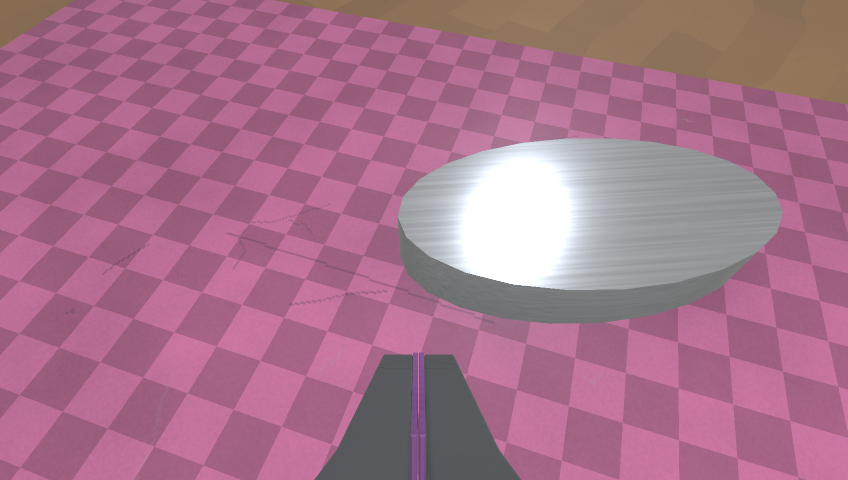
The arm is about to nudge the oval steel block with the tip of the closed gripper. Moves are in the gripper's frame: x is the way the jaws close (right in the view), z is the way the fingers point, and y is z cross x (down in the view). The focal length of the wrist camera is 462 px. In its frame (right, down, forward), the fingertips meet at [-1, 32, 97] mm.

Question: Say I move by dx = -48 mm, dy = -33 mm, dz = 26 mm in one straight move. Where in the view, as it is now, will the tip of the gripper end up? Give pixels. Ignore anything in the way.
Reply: [227, 218]

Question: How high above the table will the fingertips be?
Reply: 14 mm

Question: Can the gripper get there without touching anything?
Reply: Yes
